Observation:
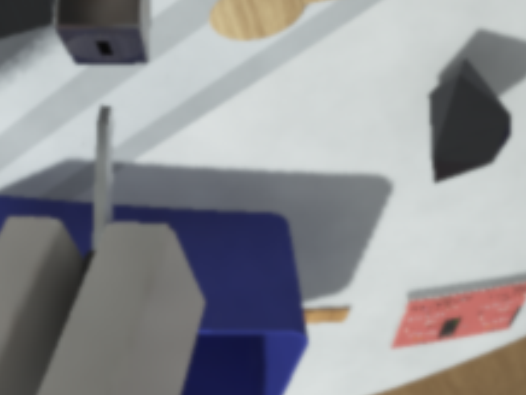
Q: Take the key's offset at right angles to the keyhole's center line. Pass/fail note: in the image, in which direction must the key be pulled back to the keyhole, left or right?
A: Left
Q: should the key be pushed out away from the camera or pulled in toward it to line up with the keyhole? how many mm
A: pulled in toward the camera, 4 mm
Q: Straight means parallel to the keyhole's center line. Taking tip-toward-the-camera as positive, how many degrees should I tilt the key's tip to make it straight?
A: -4.9 degrees
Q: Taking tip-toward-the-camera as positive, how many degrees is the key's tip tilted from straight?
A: 4.9 degrees
